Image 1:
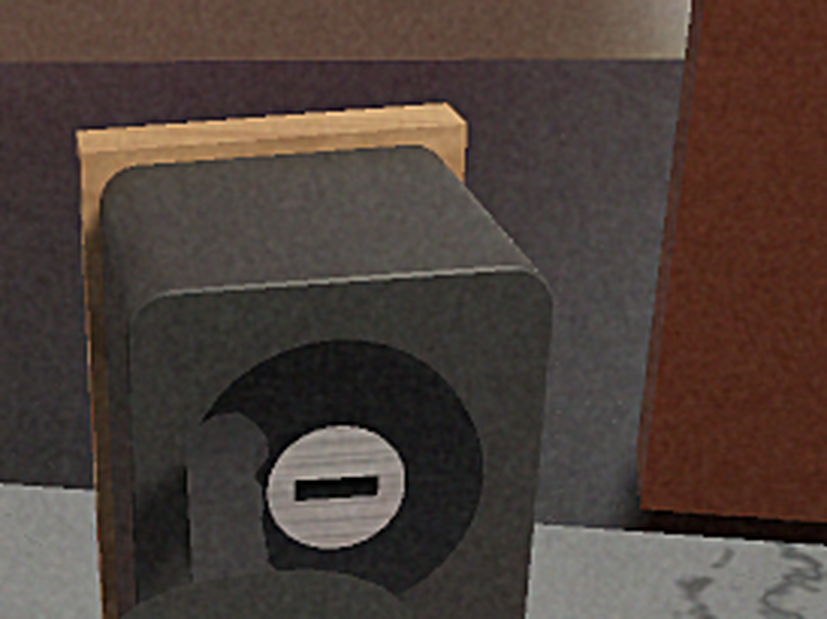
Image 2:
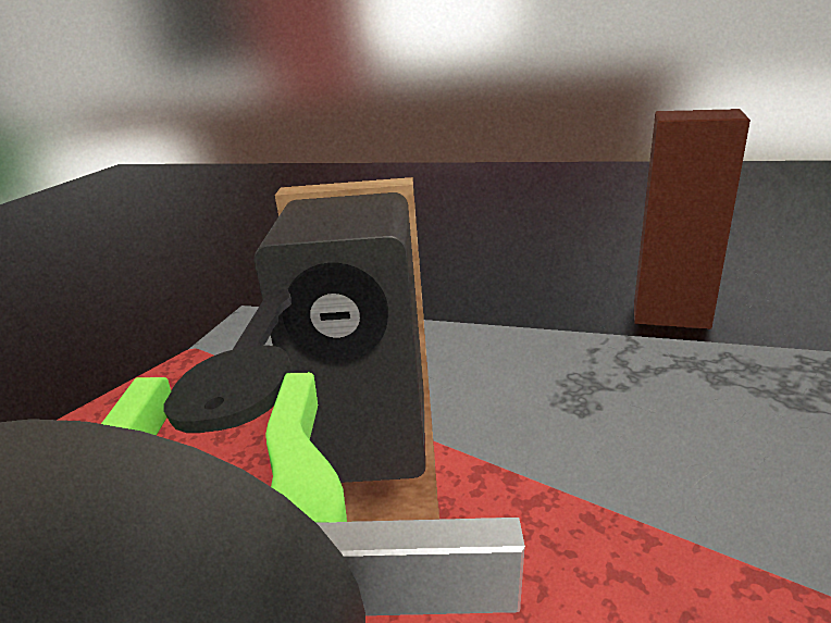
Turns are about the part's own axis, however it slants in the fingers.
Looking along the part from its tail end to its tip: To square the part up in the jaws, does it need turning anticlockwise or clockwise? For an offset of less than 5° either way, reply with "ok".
Clockwise
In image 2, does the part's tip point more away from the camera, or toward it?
Away
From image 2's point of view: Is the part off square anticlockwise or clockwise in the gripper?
Anticlockwise
